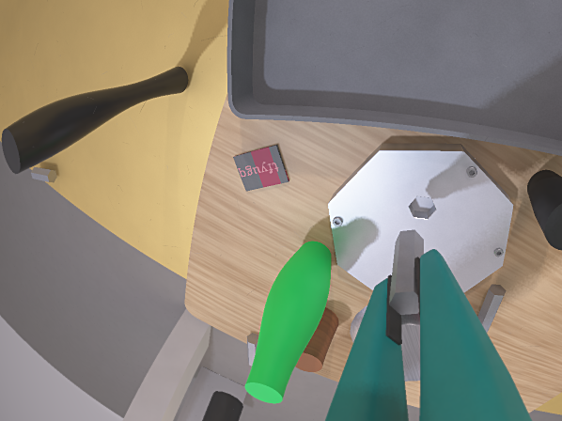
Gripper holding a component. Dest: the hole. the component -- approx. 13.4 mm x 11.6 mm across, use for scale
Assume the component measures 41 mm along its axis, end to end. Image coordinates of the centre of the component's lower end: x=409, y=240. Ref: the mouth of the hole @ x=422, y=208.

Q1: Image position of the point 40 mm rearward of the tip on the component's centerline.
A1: x=406, y=301

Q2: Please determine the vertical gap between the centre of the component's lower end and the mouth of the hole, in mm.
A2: 34.5 mm

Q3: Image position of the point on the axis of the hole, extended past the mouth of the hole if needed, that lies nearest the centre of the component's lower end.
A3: x=423, y=243

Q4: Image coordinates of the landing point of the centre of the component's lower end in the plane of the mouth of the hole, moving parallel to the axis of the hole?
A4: x=410, y=206

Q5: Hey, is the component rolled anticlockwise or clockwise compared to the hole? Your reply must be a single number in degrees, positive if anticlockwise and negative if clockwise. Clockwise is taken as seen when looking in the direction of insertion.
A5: 15

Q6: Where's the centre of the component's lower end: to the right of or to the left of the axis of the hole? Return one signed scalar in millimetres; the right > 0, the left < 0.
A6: -6.5

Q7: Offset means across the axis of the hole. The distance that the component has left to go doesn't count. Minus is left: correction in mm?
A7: 6.5 mm

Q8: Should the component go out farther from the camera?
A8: Yes
